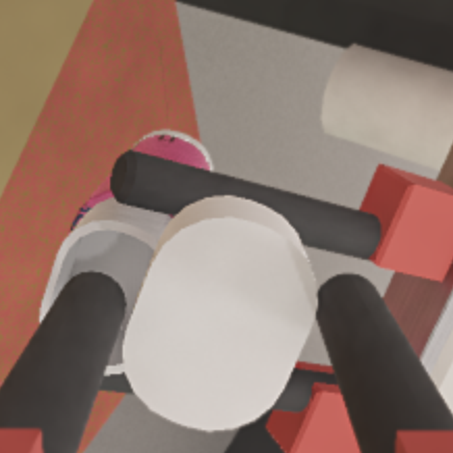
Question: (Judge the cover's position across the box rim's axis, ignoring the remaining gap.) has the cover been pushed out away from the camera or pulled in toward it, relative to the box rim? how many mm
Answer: pulled in toward the camera, 12.5 mm
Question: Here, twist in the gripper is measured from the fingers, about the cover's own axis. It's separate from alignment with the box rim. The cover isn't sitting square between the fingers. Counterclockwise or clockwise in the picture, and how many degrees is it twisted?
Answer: Clockwise, 22°
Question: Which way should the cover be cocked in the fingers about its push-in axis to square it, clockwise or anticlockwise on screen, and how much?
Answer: anticlockwise, 22°
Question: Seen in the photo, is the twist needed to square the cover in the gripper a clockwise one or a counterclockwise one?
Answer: It's a counterclockwise twist.
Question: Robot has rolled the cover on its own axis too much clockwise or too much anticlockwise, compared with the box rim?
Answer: clockwise
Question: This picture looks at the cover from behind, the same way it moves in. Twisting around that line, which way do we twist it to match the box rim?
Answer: Counterclockwise.
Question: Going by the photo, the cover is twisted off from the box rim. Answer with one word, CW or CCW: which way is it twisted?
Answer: CW
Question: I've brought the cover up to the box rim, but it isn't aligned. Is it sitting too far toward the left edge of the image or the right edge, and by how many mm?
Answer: The right edge, 20.2 mm
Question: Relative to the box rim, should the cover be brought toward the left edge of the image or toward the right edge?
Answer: It should be brought toward the left edge.
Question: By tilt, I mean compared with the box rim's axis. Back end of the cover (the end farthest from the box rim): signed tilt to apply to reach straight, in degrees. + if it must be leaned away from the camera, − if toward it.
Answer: 3°
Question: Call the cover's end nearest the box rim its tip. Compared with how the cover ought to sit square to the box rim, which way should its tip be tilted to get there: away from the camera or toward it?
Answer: Toward it
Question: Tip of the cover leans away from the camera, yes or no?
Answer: Yes
